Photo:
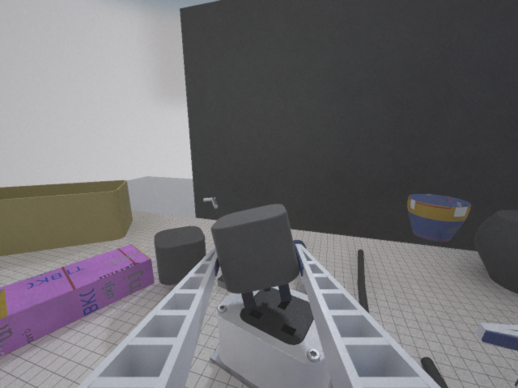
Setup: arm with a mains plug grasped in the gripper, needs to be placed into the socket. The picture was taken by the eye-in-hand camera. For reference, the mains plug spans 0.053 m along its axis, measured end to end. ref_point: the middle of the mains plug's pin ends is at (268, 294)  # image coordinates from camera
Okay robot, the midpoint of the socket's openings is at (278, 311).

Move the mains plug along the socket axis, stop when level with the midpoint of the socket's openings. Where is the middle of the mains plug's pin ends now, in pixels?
(268, 306)
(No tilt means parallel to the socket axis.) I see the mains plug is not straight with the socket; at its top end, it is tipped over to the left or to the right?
It is tipped to the left.
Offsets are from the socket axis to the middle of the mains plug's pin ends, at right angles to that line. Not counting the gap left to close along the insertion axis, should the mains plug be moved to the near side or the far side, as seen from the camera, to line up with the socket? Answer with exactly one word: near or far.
near
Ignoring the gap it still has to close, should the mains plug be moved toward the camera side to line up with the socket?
Yes
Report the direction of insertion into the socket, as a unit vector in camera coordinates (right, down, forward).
[0.00, 0.97, 0.25]
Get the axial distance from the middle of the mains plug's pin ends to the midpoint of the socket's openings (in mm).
9
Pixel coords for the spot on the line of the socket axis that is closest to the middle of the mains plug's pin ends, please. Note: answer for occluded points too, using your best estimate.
(279, 299)
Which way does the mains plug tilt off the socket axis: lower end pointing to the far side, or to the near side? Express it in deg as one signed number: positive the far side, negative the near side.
-7
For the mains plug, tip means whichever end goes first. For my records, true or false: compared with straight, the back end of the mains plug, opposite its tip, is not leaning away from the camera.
False
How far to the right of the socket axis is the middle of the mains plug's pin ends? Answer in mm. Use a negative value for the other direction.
-7
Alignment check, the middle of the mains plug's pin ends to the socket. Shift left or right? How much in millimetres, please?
7 mm right
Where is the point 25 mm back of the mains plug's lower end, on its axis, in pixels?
(259, 257)
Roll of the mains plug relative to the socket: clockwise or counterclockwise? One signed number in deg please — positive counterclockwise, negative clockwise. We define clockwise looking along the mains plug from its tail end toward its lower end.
32
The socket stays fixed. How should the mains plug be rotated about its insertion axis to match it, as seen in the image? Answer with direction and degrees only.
clockwise 32 degrees
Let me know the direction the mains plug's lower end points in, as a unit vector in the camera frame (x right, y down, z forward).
[0.22, 0.97, 0.10]
